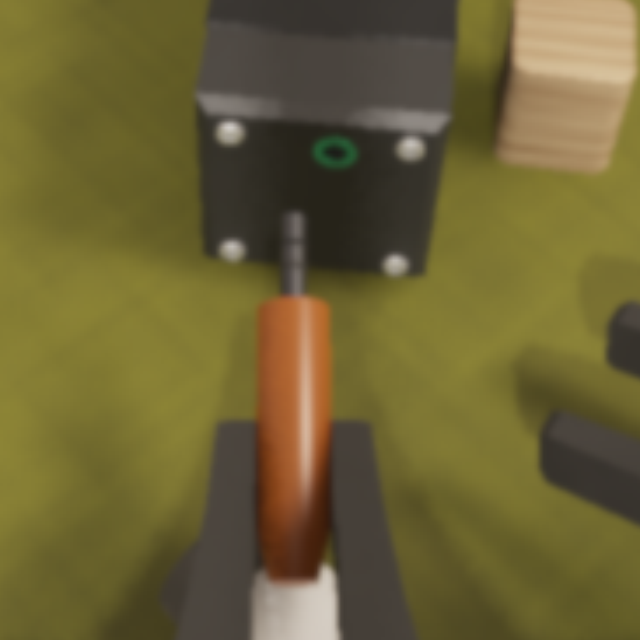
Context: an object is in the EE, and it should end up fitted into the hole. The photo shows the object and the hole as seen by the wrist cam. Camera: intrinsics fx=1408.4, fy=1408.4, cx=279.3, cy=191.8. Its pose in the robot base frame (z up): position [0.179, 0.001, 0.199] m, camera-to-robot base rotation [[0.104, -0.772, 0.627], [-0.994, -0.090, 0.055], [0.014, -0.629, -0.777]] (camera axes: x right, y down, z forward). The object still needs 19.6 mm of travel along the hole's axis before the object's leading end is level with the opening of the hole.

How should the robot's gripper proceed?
Swing the object's rear end 6.6 degrees to the left and 15.0 degrees toward the viewer, pivoting on its tip. Move the object 5.1 mm to the right and 8.7 mm away from the viewer. Then push it straight in.

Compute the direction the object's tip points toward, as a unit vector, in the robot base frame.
[0.96, 0.10, 0.26]

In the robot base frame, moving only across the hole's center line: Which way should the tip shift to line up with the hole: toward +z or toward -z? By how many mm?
-z, 8.9 mm

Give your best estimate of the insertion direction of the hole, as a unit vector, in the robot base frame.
[1.00, 0.00, 0.00]
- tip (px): (292, 214)
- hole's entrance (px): (335, 152)
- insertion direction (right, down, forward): [0.10, -0.77, 0.63]
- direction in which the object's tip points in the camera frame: [0.00, -0.91, 0.40]
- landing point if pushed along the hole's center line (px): (305, 110)
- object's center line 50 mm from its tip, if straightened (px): (250, 547)
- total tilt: 16.4 degrees
